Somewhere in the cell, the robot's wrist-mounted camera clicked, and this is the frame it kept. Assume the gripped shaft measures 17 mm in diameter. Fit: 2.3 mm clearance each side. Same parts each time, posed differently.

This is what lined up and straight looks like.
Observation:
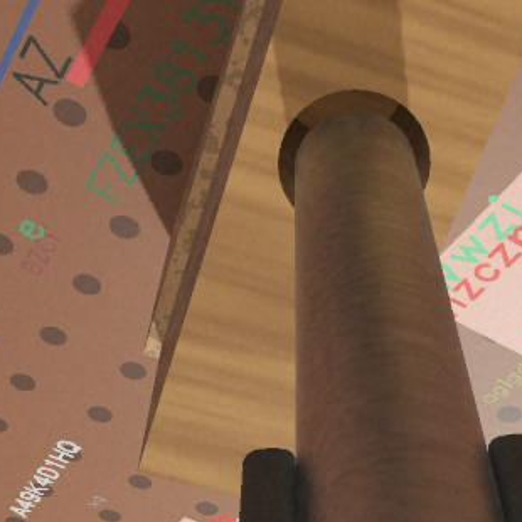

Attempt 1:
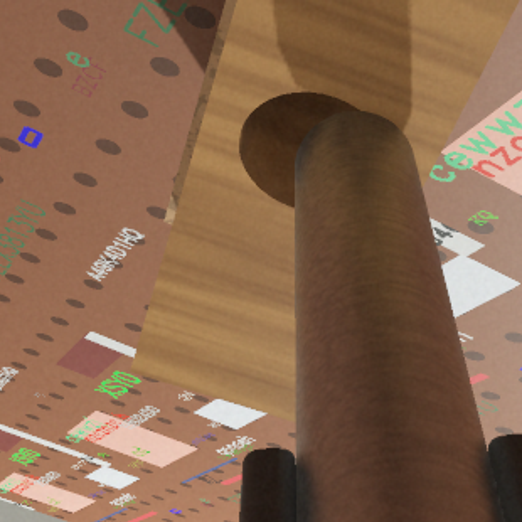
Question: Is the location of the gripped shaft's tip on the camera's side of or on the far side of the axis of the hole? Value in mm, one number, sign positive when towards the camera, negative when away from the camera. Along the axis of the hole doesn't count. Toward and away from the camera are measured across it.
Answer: +1.9

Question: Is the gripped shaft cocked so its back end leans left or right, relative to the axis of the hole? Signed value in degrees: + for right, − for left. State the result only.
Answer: +6.0

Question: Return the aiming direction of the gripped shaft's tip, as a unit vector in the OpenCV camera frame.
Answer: [-0.04, -0.54, 0.84]

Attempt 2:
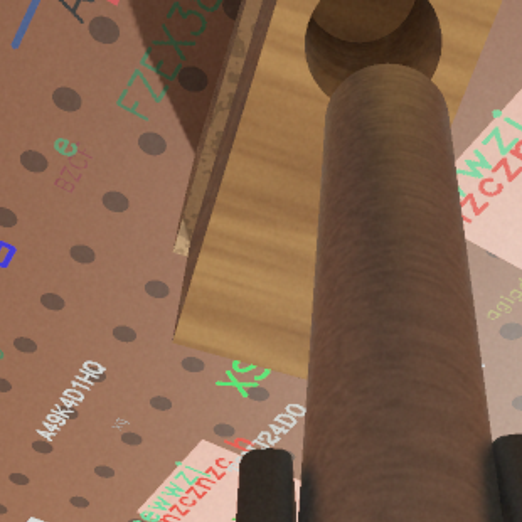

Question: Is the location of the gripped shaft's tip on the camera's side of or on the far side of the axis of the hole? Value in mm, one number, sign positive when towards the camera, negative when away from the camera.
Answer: -2.2

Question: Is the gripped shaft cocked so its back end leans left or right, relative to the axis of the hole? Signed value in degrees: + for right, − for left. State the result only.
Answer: -4.2

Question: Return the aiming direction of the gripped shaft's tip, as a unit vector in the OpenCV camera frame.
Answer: [0.02, -0.62, 0.78]

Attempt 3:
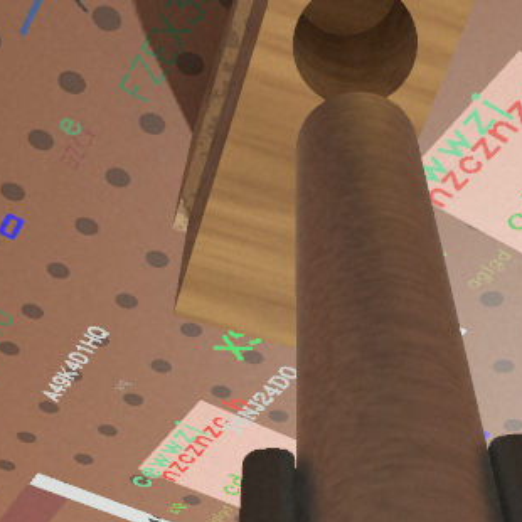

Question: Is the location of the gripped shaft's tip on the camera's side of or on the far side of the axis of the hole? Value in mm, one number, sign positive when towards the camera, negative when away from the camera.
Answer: +0.7

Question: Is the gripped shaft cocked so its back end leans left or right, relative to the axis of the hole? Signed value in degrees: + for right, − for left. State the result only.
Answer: -0.3

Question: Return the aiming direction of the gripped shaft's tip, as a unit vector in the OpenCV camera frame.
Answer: [-0.03, -0.58, 0.82]
